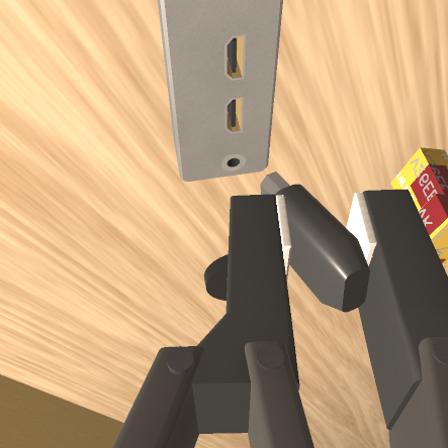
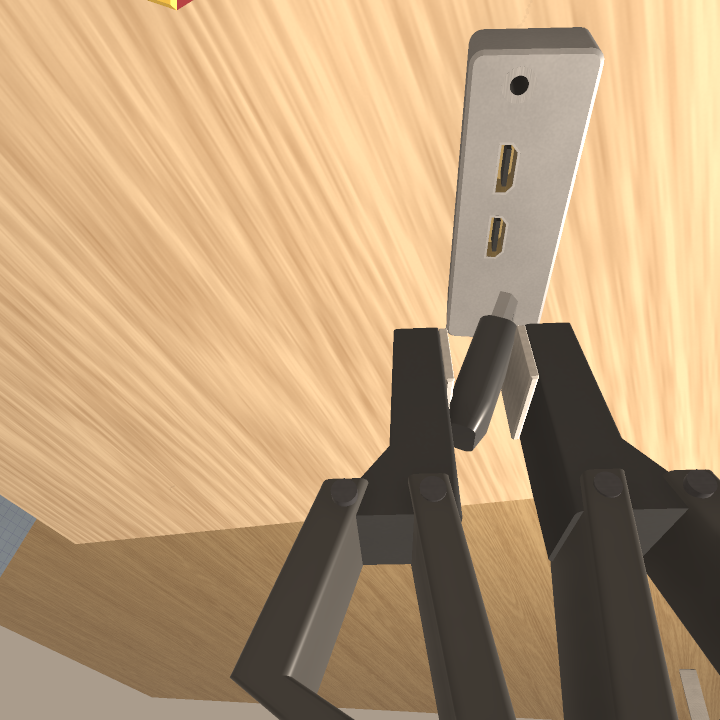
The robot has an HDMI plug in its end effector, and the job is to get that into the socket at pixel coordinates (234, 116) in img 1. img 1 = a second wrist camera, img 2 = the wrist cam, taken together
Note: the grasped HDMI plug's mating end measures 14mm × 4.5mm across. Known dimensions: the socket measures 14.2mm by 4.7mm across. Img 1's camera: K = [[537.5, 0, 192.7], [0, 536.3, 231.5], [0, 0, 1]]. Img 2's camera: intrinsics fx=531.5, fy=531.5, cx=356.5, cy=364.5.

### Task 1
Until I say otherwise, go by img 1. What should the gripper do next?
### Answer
Tilt the HDMI plug's back end 19° to the left and 10° away from the viewer, pivoting on its tip. Move the HDMI plug 3.4 mm to the left and 14.6 mm away from the viewer. Then push it straight in.

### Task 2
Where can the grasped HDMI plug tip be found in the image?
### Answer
[268, 195]

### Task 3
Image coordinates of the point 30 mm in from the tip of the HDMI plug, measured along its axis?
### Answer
[336, 269]

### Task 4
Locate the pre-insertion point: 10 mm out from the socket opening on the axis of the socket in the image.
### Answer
[239, 137]

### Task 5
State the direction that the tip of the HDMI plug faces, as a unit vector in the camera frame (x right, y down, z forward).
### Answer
[-0.39, -0.58, 0.71]

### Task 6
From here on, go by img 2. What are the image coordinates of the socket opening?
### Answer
[506, 169]

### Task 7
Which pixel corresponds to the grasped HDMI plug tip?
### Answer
[506, 310]

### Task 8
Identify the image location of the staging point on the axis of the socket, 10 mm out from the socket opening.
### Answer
[508, 185]

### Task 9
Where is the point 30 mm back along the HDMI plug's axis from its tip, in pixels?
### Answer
[470, 411]

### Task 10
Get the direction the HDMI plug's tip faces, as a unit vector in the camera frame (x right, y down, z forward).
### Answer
[0.40, -0.80, 0.45]

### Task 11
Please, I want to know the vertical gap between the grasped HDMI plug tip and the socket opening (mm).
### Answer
46.2 mm

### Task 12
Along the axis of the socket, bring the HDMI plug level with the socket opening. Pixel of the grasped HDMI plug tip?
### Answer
[498, 216]

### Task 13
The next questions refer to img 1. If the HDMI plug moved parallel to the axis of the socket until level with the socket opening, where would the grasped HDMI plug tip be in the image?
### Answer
[235, 79]

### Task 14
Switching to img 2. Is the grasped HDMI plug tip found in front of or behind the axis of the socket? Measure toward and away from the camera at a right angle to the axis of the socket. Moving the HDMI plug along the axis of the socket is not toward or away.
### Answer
Behind

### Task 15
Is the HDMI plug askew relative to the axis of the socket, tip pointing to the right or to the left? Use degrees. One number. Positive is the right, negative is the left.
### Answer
19

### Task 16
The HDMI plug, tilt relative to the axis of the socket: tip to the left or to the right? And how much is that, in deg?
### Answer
Right, 19°
